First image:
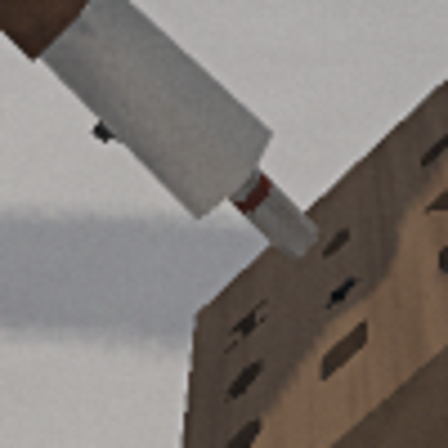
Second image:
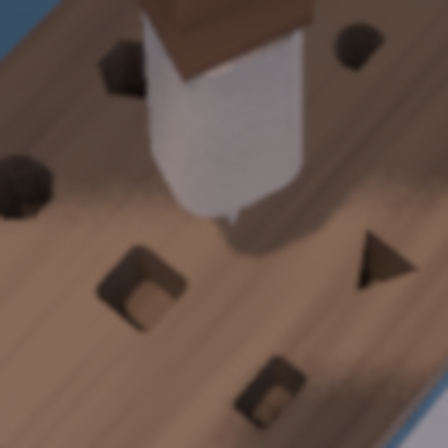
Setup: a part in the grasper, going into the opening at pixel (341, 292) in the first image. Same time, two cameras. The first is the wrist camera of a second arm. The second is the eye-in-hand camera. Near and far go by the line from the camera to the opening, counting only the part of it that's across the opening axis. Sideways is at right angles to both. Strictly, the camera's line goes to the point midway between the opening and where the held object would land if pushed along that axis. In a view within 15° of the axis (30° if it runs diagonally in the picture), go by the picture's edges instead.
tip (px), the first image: (306,246)
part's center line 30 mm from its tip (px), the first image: (111,56)
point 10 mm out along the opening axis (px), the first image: (281,234)
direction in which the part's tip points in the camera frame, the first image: [0.72, 0.61, 0.33]
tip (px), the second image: (228,199)
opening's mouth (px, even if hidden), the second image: (254,164)
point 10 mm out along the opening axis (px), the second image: (254,122)
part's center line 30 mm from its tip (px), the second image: (223,48)
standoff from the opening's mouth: 8.9 mm
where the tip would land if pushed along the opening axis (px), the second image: (229,233)
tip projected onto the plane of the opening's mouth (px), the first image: (361,299)

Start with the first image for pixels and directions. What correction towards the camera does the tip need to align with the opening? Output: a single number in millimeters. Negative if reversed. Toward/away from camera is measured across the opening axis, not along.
-7.6

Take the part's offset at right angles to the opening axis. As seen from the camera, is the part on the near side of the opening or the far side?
near

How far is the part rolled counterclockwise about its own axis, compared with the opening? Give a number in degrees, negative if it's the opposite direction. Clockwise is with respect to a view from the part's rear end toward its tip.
-23
